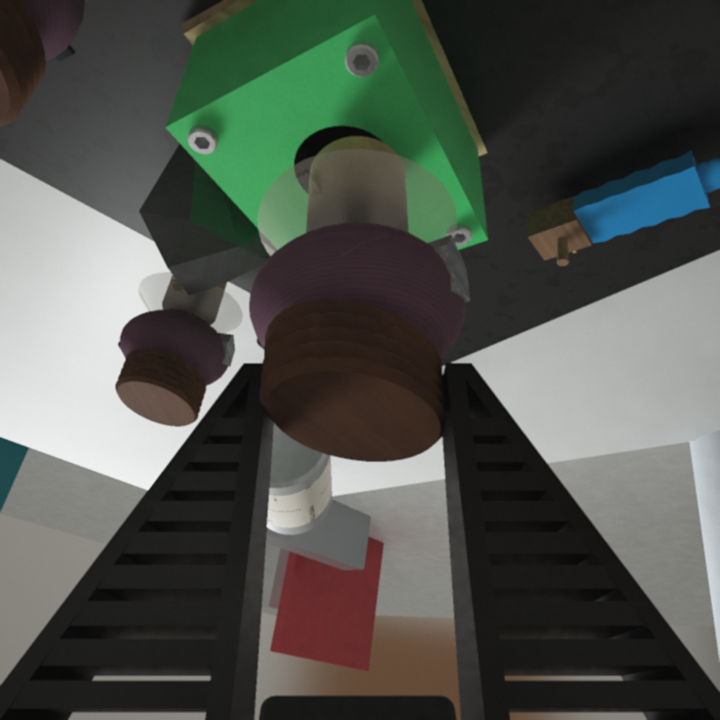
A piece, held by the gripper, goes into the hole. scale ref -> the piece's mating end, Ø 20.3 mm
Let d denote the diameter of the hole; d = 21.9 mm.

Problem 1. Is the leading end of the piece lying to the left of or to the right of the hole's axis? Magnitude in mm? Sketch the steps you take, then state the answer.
Tip at (357, 174), hole at (344, 169)
Gap along the axis ≈ 3.1 mm
Pushed straight in, it lands at (357, 164)
Its miss has a component of 13.4 px to the right
Scale that way ≈ 4.61 px/mm
Offset = 13.4 / 4.61 = 2.9 mm
Final answer: Right, 2.9 mm

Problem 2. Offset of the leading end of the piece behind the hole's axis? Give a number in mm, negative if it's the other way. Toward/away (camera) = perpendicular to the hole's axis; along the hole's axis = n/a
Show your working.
Tip at (357, 174), hole at (344, 169)
Gap along the axis ≈ 3.1 mm
Pushed straight in, it lands at (357, 164)
Its miss has a component of 5.7 px toward the viewer
Scale that way ≈ 3.76 px/mm
Offset = 5.7 / 3.76 = 1.5 mm
Final answer: -1.5

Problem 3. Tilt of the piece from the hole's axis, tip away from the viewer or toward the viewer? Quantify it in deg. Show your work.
If it were straight, the piece would be seen about 40° from end-on
It's seen about 41° from end-on
Its tail end leans 41 - 40 = 1° away from the viewer, so its tip points toward the viewer
Final answer: Toward, 1°

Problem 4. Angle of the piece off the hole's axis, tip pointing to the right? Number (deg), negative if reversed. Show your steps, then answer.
Tip at (357, 174)
50 mm back along its center line: (357, 377)
If it were straight, that would be at (345, 373)
The difference has a component of 11.7 px to the right
At about 5.93 px/mm, that's 11.7 / 5.93 = 2.0 mm
Its tail end leans asin(2.0 / 50) = 2° that way, so its tip points to the left
Final answer: -2

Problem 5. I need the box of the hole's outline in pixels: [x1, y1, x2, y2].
[294, 125, 394, 207]

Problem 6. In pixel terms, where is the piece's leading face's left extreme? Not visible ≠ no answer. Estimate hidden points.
(312, 172)

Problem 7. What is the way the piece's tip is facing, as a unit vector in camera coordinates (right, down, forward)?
[0.00, -0.85, 0.52]

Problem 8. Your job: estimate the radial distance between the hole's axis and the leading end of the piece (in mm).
3.3 mm
